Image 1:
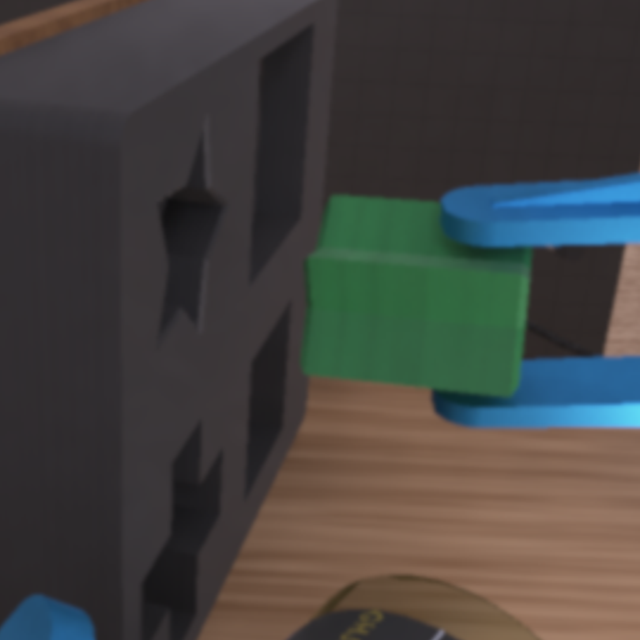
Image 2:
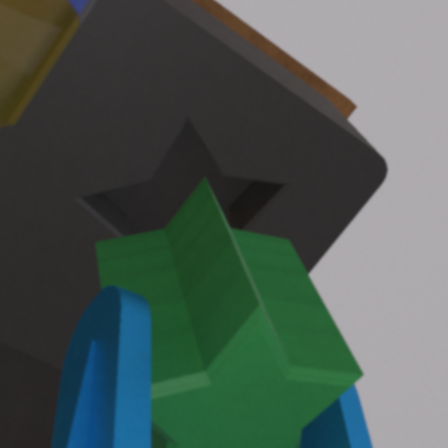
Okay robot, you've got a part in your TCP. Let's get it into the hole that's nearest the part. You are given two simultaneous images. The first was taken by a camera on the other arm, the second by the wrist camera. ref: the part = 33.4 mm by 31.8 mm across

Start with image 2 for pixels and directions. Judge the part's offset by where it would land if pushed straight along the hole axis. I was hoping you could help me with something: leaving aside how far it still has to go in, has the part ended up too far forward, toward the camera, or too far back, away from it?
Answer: forward

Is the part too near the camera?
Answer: Yes

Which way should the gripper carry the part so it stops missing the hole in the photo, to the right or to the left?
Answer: It should carry it to the right.

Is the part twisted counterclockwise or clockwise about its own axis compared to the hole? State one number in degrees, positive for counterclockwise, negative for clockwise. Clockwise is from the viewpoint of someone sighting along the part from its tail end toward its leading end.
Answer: -6

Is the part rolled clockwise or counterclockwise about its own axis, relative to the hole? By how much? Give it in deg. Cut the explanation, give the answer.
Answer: Clockwise, 6°

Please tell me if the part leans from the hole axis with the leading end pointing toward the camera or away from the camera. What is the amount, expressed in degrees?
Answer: Toward, 3°

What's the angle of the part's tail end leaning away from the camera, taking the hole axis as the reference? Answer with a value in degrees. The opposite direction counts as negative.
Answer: 3

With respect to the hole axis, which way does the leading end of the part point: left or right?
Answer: Left

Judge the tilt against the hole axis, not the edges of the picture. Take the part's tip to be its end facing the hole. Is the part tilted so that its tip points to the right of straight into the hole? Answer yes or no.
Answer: no
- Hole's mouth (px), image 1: (192, 242)
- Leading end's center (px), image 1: (316, 292)
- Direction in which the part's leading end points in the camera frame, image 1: [-0.97, -0.09, 0.24]
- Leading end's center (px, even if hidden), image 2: (190, 264)
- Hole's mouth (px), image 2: (185, 222)
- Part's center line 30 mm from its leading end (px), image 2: (230, 387)
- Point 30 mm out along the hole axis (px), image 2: (209, 307)
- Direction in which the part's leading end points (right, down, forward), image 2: [-0.26, -0.36, 0.89]
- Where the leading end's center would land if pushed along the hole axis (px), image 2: (173, 200)
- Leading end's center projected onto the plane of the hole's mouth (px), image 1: (187, 272)
